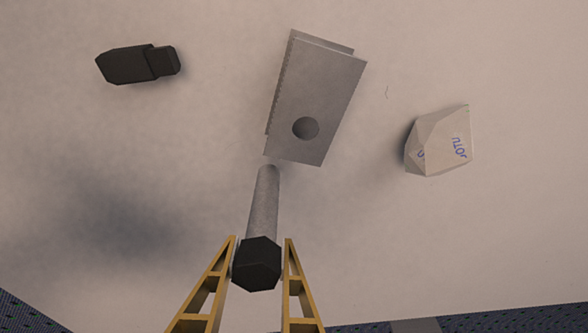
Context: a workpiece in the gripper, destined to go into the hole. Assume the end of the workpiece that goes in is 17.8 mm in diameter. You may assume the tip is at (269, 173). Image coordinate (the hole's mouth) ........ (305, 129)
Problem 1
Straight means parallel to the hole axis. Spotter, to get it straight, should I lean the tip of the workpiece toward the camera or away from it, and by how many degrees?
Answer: Toward the camera, 5°

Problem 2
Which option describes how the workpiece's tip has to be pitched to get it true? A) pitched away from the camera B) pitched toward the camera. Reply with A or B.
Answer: B

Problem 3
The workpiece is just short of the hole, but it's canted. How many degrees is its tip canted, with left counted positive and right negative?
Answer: -2°

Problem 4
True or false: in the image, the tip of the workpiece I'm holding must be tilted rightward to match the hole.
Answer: False

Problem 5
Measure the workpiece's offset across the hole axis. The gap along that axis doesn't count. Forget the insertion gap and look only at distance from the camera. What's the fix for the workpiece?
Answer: Move it toward the camera.

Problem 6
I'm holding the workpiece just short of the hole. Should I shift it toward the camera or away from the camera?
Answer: I should shift it toward the camera.

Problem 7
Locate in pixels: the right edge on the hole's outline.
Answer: (319, 128)

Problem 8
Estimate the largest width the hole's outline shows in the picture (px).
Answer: 27

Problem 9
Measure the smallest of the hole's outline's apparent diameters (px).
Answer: 24

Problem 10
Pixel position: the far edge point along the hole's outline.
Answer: (305, 140)

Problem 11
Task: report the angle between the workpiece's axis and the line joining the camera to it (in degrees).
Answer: 34

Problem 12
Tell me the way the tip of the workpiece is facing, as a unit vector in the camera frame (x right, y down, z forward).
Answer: [-0.02, -0.53, 0.85]

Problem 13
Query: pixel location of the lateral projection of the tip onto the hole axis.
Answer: (305, 130)

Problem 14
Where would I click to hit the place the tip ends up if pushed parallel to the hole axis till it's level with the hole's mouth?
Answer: (269, 171)

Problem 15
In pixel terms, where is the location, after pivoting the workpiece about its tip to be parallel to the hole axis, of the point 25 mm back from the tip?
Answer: (268, 195)
